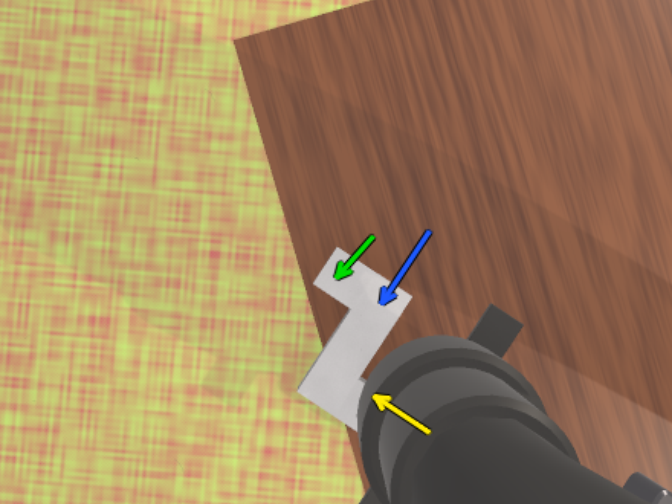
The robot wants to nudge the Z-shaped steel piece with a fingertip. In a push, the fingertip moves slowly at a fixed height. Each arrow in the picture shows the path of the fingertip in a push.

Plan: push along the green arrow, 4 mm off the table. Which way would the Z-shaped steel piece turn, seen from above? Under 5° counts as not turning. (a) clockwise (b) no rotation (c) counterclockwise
c
